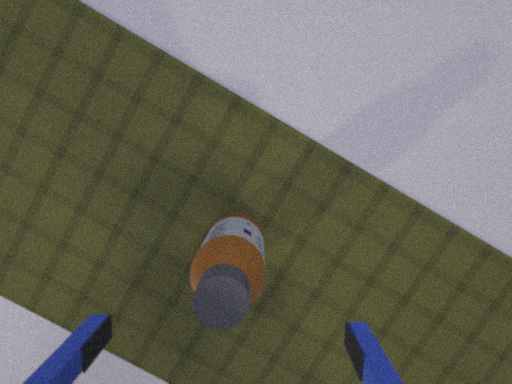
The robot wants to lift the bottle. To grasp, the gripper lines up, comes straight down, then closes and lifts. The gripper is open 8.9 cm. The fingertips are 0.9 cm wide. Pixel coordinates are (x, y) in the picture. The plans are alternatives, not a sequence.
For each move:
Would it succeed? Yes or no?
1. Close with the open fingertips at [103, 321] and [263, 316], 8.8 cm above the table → No
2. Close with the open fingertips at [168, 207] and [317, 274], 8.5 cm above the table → No
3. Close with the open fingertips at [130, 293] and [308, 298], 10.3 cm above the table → Yes
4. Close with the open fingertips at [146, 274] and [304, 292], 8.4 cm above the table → Yes
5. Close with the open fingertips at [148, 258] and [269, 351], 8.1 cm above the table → No
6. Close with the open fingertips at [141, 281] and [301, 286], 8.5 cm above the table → Yes
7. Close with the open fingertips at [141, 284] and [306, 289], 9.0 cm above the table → Yes
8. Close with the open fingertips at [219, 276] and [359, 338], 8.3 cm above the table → No
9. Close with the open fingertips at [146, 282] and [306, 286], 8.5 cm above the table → Yes
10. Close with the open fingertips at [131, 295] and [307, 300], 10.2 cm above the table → Yes
